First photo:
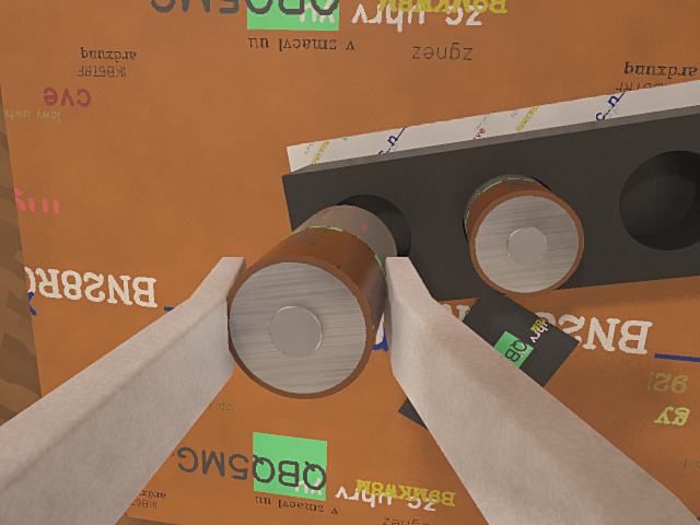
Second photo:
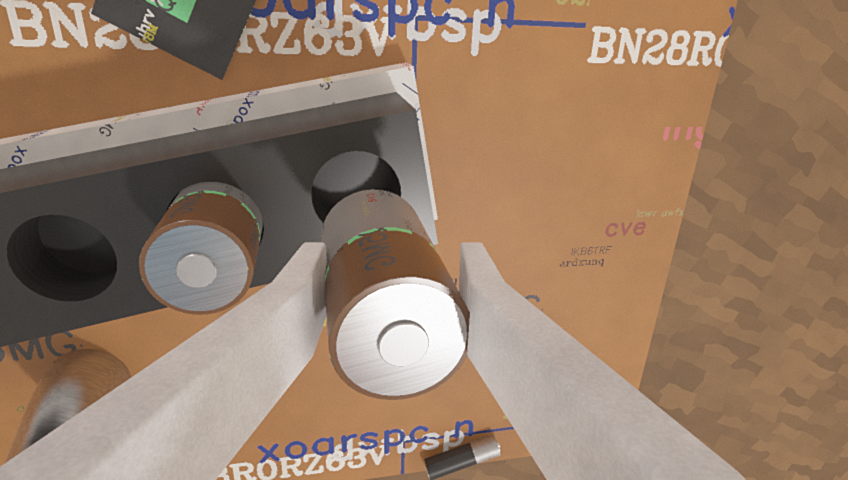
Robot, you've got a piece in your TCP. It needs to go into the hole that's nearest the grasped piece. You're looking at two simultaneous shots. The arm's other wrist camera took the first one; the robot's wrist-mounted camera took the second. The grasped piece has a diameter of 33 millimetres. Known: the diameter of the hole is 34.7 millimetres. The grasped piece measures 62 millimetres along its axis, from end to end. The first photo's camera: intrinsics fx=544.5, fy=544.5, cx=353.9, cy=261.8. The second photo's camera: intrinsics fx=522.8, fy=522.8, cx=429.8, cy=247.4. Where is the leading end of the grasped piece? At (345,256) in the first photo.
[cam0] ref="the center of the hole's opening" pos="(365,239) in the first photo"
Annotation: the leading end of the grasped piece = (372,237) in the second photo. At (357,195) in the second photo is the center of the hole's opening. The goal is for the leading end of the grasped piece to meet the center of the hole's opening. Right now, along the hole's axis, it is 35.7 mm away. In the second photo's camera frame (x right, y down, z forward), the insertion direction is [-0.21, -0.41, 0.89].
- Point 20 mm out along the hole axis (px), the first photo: (358,252)
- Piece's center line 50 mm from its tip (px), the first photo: (308,311)
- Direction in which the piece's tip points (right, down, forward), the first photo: [0.15, -0.26, 0.95]
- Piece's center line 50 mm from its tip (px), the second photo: (395,316)
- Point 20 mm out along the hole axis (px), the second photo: (362,213)
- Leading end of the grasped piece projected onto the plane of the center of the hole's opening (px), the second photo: (361,201)
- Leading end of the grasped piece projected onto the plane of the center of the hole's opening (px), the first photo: (361,232)
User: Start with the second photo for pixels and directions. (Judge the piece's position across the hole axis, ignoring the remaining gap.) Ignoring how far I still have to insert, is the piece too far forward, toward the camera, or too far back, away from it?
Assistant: It's too far back.
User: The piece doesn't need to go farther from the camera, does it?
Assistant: No, it doesn't.
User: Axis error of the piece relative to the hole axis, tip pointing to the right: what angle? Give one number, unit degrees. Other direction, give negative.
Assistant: 0
